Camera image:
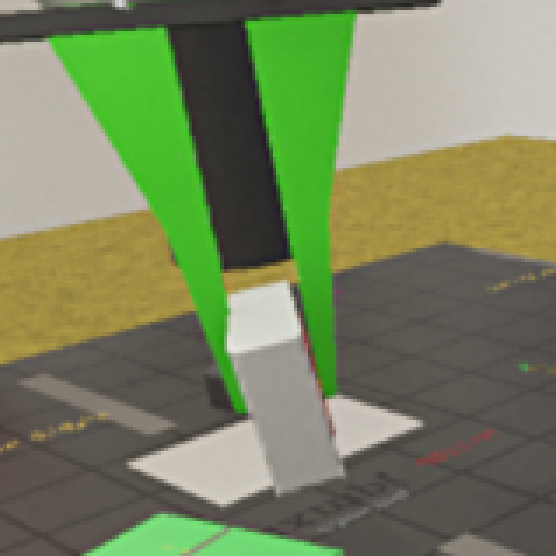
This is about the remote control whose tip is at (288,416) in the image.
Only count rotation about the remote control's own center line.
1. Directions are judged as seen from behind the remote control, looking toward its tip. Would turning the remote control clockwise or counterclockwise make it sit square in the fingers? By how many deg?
counterclockwise, 6 degrees
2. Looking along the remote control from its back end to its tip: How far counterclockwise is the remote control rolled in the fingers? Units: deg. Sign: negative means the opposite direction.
-6
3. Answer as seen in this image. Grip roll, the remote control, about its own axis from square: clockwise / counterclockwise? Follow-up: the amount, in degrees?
counterclockwise, 6 degrees
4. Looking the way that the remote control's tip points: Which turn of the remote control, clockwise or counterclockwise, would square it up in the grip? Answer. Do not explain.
counterclockwise
